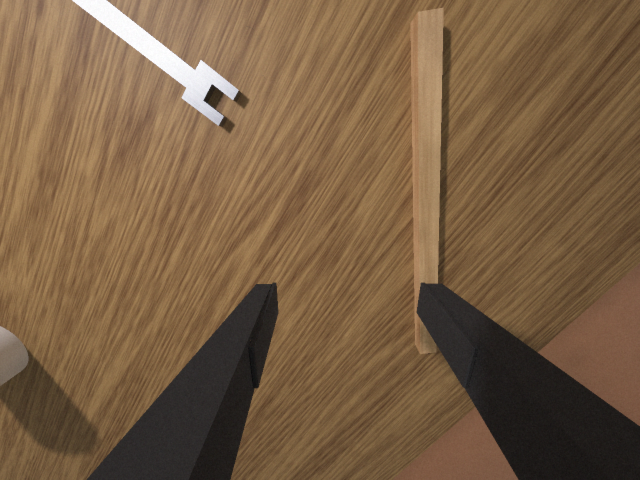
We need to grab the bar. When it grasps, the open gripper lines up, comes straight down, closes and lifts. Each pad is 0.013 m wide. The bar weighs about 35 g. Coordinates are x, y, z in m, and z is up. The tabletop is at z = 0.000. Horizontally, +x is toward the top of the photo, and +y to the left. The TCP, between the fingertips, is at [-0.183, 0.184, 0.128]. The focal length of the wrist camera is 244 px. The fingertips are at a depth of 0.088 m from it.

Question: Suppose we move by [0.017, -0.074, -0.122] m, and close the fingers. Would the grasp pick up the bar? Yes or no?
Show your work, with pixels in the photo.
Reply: Open fingertips: [391, 198] and [454, 197]
Their height above the table: 0.006 m
Way in: clear.
The fingers overlap it by 0.007 m from their tips.
Width at the pads: 0.017 m
Once gripped, the pads press on it about 5° from head-on.
Weight: about 35 g
Center of mass: [425, 217], 0.017 m horizontally from the middle of where it's gripped
The pads can hold that.
Answer: Yes

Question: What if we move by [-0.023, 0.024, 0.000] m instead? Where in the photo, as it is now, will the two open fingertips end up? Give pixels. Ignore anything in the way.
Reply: [221, 348] and [350, 348]

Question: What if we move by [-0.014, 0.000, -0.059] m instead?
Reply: [294, 265] and [378, 265]

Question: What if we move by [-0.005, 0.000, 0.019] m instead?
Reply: [268, 345] and [440, 345]

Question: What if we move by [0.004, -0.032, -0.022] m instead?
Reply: [357, 262] and [472, 262]

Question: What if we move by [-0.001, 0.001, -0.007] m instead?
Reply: [277, 291] and [407, 290]

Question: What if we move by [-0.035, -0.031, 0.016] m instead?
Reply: [363, 410] and [511, 410]

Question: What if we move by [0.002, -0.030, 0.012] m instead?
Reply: [365, 312] and [527, 311]
